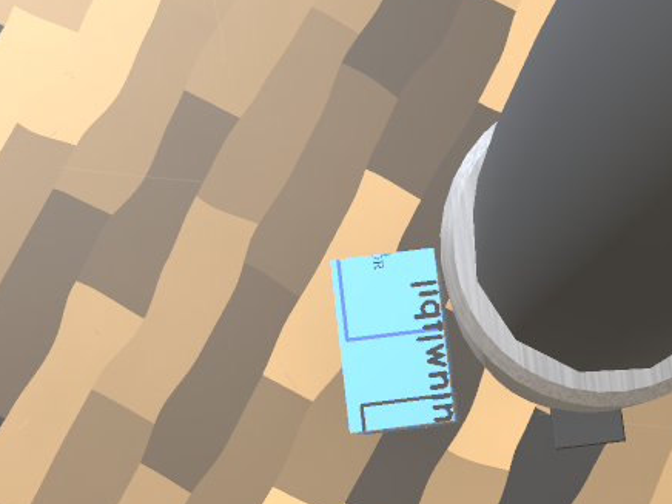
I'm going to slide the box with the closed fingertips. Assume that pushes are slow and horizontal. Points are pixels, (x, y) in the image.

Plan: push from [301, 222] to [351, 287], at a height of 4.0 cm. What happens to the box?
It slides along with almost no turn.
